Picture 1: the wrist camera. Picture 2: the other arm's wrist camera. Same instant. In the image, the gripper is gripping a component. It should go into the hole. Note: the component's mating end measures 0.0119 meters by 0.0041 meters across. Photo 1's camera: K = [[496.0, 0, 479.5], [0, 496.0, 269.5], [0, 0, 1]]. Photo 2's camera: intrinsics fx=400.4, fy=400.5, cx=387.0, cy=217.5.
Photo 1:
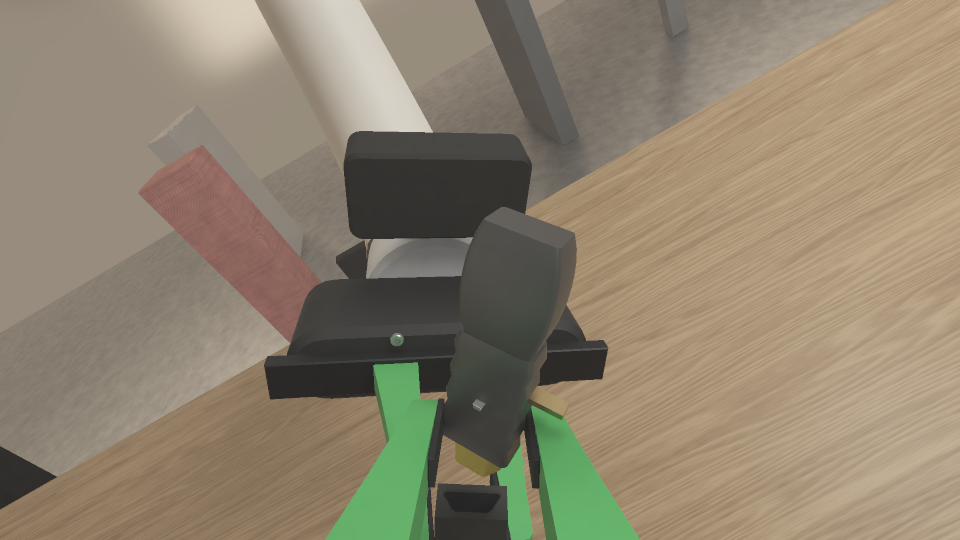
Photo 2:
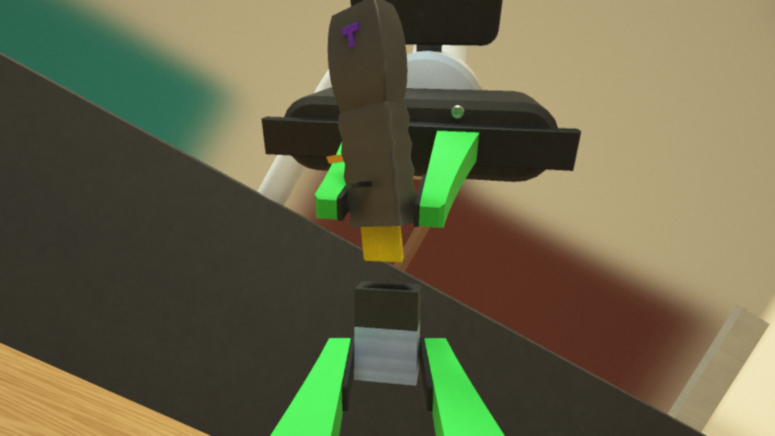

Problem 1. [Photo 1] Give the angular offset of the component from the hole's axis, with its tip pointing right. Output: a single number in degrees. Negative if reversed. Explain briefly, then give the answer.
Tip at (473, 462)
50 mm back along its center line: (517, 276)
If it were straight, that would be at (484, 274)
The difference has a component of 33.3 px right
At about 5.81 px/mm, that's 33.3 / 5.81 = 5.7 mm
Its back end leans asin(5.7 / 50) = 7° that way, so its tip points left
Answer: -7

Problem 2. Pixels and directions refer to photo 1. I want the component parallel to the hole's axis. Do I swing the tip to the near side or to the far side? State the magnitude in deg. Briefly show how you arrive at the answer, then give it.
If it were straight, the component would be seen about 37° from end-on
It's seen about 38° from end-on
Its back end leans 38 - 37 = 1° to the far side, so its tip points to the near side
Answer: 1 deg to the far side

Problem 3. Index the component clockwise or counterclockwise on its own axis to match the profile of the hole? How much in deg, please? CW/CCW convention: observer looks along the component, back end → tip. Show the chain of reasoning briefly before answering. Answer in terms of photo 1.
Across its tip, its midline runs from (452, 450) to (495, 475)
Matched to the hole, that would run from (448, 460) to (497, 465)
So it's rolled about 28° clockwise
Answer: 28 deg counterclockwise

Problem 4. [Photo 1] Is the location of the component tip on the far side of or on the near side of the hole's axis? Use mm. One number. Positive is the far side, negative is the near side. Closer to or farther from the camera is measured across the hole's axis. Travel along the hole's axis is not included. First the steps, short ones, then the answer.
Photo 1: tip at (473, 462), hole at (471, 501)
Photo 2: tip at (386, 259), hole at (388, 286)
Let g be the gap along the axis, d the offset away from photo 1's camera, and s the offset to the right in photo 1
s ≈ -0.2 mm
In photo 1 it looks 7.8 mm out along the axis: 0.55 g + 0.83 d = 7.8
In photo 2 it looks 6.5 mm out along the axis: 0.97 g - 0.25 d + 0.05 s = 6.5
Solving: g = 7.8 mm, d = 4.2 mm
Answer: 4.2
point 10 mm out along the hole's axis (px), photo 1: (473, 472)
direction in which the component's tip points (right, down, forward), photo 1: [-0.16, 0.84, 0.51]
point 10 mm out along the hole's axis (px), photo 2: (389, 248)
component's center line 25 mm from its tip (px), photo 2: (376, 158)
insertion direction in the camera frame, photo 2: [-0.02, 1.00, 0.09]
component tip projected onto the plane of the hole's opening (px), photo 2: (386, 290)
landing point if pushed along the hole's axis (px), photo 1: (472, 484)

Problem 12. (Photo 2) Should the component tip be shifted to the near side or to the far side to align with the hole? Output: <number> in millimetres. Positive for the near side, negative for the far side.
-4.1

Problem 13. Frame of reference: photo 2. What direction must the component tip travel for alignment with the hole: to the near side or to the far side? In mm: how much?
4.1 mm to the far side
